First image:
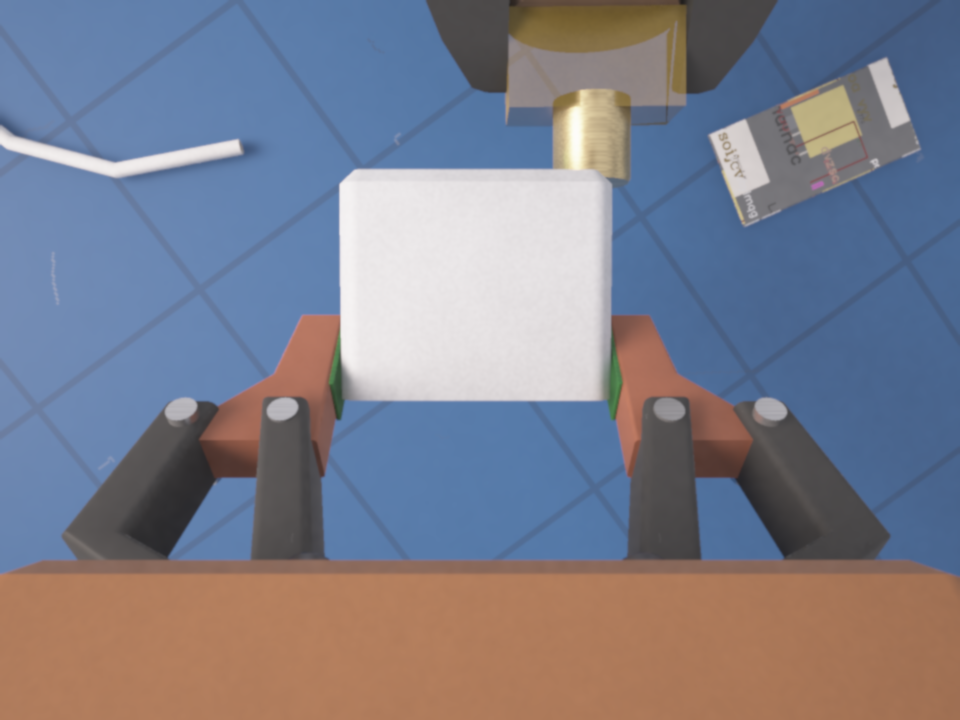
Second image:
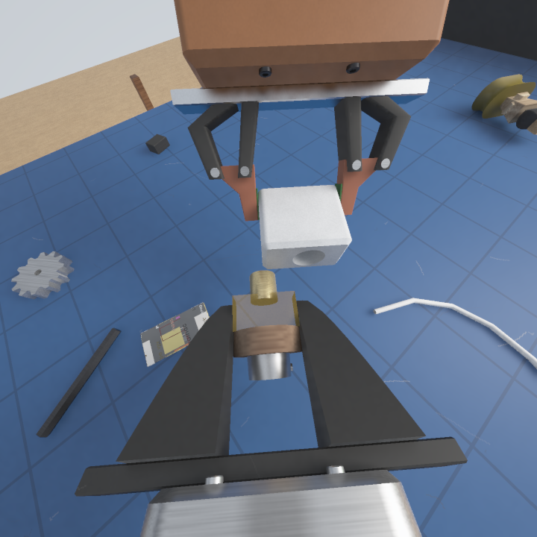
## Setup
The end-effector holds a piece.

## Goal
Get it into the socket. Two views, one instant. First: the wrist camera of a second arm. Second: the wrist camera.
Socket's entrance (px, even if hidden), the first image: (461, 183)
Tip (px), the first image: (591, 184)
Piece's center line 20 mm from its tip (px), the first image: (591, 83)
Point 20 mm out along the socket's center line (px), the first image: (461, 72)
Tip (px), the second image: (262, 275)
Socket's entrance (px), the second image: (308, 258)
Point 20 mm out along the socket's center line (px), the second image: (315, 293)
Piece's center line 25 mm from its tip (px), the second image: (265, 317)
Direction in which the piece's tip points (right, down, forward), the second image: [-0.08, -0.90, 0.43]
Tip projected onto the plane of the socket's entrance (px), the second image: (262, 271)
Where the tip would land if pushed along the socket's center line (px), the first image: (591, 196)
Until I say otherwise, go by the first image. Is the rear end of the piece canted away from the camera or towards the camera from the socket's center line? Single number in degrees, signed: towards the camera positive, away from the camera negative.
0
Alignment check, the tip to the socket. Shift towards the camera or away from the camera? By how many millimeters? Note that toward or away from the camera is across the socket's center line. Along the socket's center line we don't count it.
15.6 mm towards
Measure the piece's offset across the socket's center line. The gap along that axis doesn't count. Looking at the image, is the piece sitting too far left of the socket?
No
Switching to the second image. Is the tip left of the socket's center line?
Yes
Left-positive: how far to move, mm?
-27.5 mm
